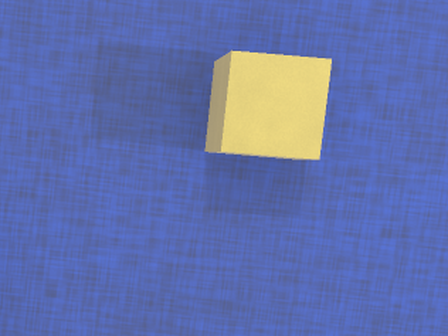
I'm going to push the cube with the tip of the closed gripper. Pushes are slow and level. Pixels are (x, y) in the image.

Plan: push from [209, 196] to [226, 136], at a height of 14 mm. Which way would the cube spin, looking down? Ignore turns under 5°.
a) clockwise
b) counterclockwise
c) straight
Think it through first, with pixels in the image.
In the image, it goes mostly up.
The center of mass is at [264, 108].
The push's line passes left of the center of mass.
Pushing up, left of the center of mass, turns it clockwise.
Answer: a
